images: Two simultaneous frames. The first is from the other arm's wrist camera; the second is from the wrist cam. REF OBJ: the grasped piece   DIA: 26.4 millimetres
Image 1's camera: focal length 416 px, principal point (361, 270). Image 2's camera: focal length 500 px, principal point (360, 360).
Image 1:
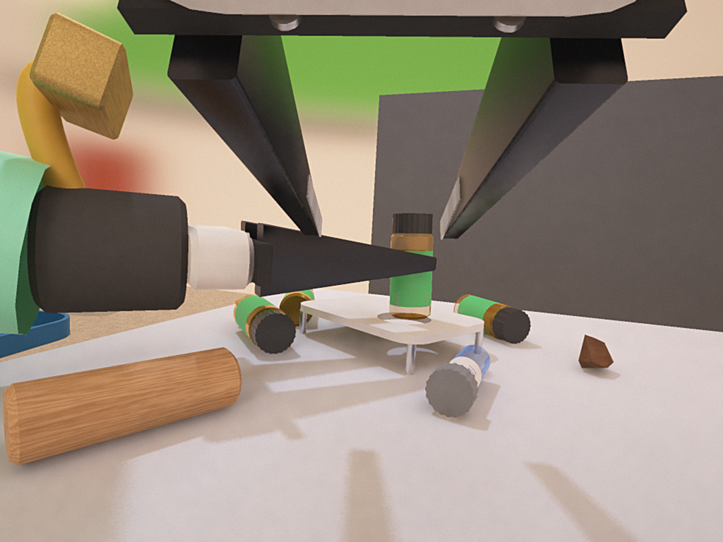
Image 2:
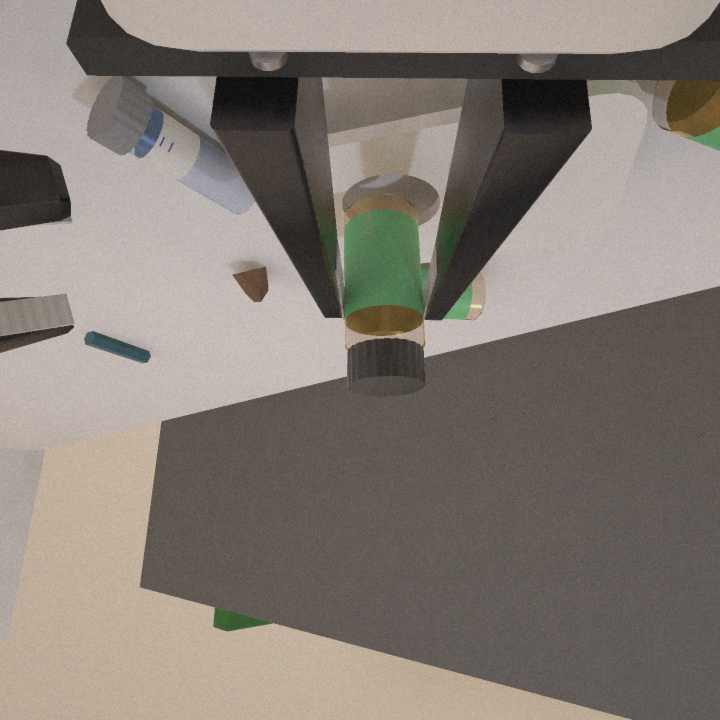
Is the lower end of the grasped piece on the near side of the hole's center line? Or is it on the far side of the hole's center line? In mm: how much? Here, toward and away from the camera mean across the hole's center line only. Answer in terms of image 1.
near side, 2 mm
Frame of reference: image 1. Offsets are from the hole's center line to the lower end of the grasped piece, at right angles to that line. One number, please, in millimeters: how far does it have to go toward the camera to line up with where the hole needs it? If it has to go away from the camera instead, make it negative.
-2 mm
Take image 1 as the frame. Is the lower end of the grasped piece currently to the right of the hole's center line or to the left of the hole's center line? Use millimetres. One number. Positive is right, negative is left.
+4
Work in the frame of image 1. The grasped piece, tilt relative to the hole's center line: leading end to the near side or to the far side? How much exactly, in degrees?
near side, 1°
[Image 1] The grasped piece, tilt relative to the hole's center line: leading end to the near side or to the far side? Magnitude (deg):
near side, 1°
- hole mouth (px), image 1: (404, 317)
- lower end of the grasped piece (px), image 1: (409, 316)
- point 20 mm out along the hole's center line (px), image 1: (406, 287)
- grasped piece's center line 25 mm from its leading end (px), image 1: (410, 277)
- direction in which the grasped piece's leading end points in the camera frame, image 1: [-0.02, 1.00, 0.09]
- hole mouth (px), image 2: (390, 205)
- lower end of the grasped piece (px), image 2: (380, 212)
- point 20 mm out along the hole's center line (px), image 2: (391, 255)
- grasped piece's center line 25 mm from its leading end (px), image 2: (382, 274)
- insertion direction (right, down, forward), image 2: [0.02, -0.96, 0.29]
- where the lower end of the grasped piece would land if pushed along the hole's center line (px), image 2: (380, 208)
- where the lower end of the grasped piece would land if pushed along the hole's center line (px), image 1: (409, 319)
